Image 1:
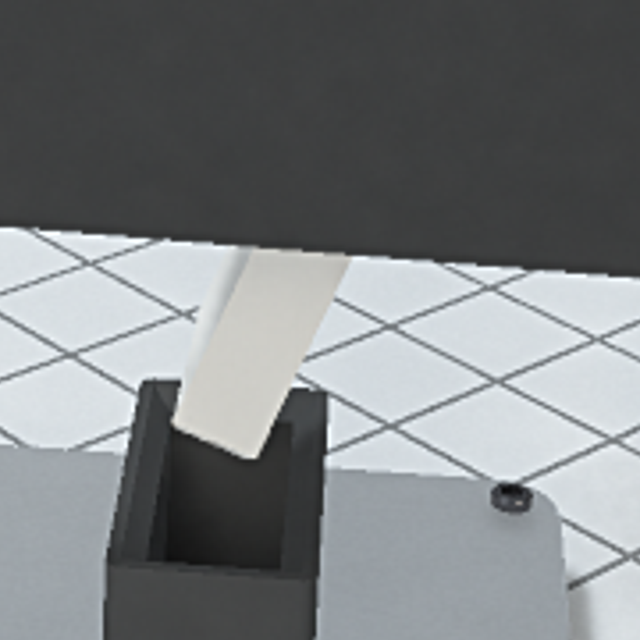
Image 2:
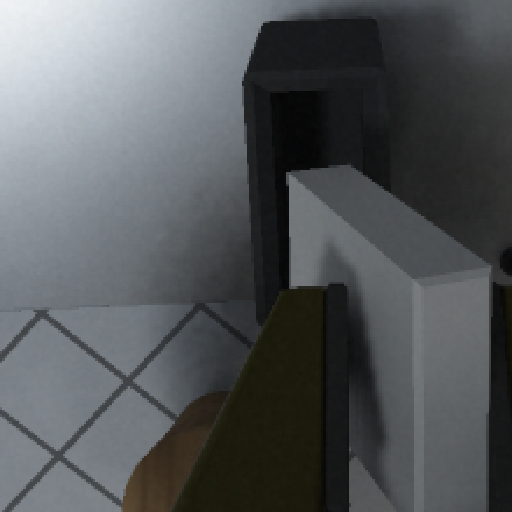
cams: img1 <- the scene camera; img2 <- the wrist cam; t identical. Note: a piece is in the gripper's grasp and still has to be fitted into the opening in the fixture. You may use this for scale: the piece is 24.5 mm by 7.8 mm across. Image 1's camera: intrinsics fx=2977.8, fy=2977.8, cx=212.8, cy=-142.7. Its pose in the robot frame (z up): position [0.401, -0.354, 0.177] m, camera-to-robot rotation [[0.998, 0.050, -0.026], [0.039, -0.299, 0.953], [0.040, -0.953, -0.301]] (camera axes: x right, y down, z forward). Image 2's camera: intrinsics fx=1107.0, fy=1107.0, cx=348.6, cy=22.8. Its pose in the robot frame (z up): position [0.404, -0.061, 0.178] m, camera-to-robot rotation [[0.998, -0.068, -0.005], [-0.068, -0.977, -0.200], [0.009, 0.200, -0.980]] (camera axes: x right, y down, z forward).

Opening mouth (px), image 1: (223, 472)
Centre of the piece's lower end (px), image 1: (224, 385)
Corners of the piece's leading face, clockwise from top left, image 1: (203, 318), (267, 346), (246, 458), (176, 428)
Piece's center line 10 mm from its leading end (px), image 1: (268, 291)
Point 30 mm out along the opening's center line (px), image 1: (237, 169)
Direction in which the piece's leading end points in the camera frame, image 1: [-0.39, 0.88, 0.27]
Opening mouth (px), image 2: (320, 200)
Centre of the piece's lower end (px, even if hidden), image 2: (318, 265)
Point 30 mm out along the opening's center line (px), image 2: (315, 304)
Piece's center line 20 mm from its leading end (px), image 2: (383, 331)
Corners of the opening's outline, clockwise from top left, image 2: (268, 96), (361, 92), (369, 301), (280, 304)
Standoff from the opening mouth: 11 mm
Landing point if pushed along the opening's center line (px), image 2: (320, 230)
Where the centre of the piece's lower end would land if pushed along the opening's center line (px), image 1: (218, 495)

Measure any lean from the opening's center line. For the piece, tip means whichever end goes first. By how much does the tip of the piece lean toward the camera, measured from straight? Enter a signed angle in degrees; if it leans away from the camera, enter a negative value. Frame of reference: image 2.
-4°

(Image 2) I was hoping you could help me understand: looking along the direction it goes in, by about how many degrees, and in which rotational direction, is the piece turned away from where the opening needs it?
2° clockwise

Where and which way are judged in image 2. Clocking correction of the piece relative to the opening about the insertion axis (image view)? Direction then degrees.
CCW 2 deg

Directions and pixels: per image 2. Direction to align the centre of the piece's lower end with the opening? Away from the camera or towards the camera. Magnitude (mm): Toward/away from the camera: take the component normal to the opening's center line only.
4 mm towards
